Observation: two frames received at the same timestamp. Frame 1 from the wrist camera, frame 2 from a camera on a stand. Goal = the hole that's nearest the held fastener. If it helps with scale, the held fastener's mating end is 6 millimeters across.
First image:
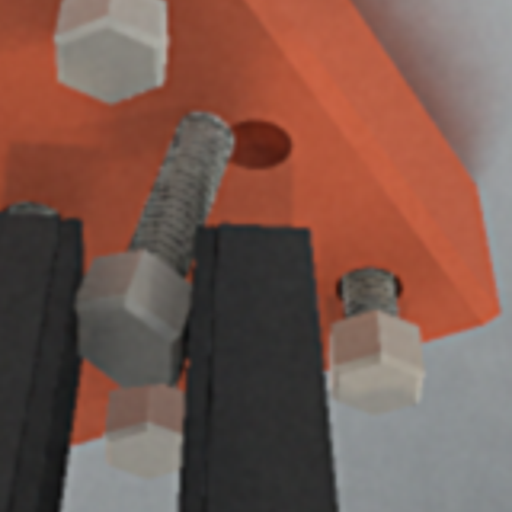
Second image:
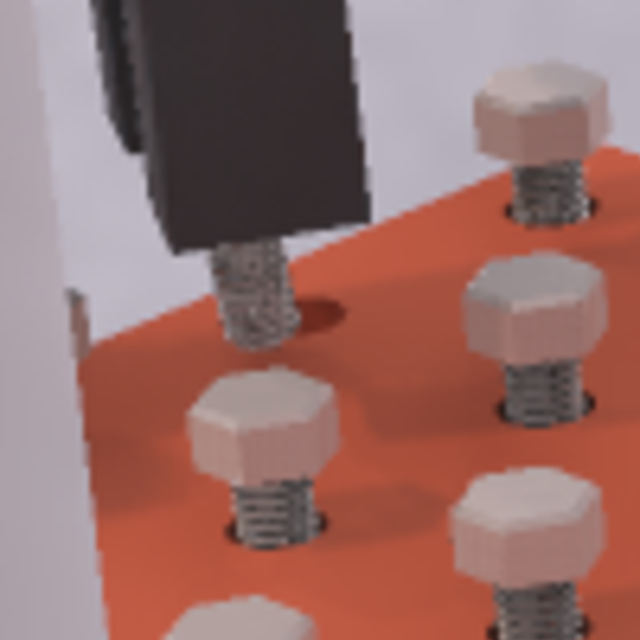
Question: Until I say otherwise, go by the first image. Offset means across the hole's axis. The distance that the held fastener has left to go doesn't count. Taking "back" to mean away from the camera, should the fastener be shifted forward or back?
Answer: back
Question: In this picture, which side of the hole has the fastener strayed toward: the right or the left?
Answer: It has strayed toward the left.
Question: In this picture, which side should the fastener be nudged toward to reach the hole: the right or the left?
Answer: It should be nudged toward the right.
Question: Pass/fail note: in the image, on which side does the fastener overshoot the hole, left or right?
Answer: Left
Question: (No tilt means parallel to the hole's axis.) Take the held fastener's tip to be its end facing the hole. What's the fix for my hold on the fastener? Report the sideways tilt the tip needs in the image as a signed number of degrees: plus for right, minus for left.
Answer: -15°
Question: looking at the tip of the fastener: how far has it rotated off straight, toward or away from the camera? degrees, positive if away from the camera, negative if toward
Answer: +7°
